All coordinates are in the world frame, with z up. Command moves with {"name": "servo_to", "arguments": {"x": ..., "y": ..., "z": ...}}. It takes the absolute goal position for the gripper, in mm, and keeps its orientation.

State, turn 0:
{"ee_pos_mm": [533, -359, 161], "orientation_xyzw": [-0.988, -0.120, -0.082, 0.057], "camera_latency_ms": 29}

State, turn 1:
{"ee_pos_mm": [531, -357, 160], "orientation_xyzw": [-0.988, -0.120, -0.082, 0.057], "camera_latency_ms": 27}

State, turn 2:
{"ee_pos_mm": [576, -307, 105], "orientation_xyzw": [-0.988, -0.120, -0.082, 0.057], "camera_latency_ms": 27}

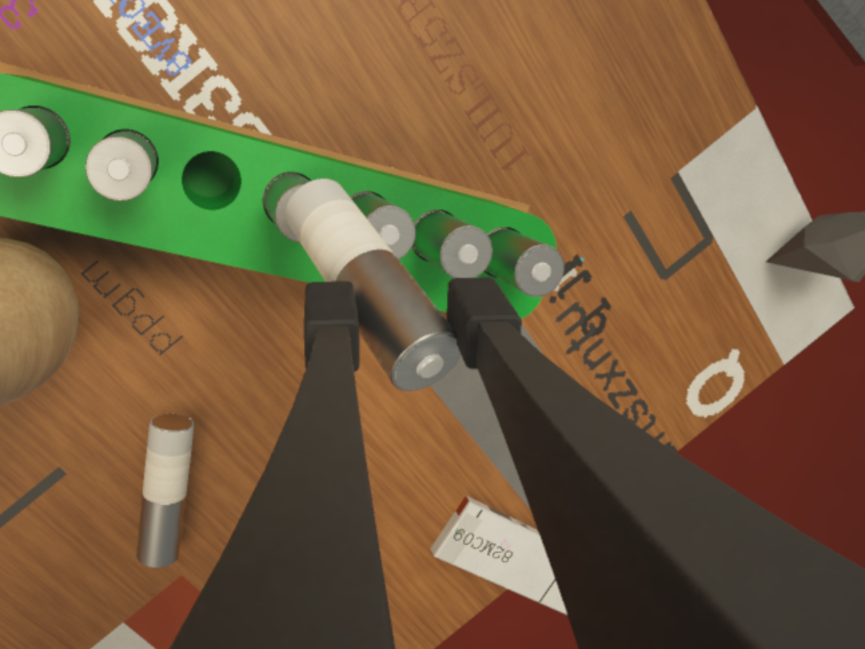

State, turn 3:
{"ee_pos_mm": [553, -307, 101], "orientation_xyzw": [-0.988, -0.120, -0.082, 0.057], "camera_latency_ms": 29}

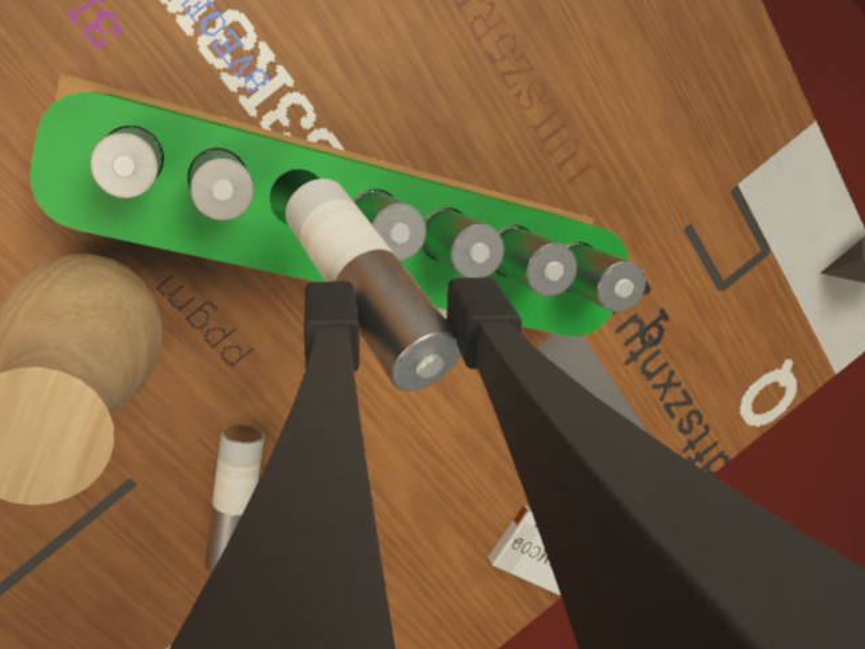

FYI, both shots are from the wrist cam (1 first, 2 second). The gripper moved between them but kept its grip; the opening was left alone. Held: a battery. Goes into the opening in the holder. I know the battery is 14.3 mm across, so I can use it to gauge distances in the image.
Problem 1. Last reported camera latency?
29 ms

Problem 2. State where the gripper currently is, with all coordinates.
[553, -307, 101]
